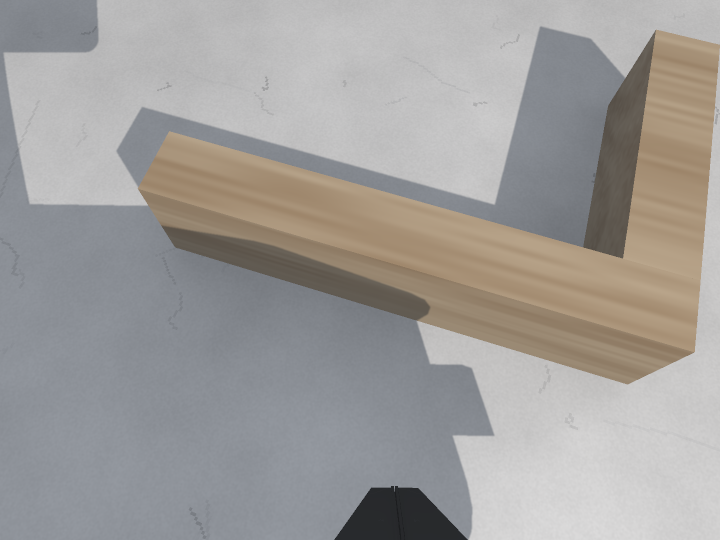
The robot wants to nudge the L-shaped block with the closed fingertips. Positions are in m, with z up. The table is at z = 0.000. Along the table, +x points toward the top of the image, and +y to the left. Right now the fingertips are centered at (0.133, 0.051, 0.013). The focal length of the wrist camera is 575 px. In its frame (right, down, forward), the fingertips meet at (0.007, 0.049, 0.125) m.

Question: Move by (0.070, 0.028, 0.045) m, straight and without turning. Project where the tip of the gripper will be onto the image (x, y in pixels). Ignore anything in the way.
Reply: (259, 101)

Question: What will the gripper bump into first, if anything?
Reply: Nothing
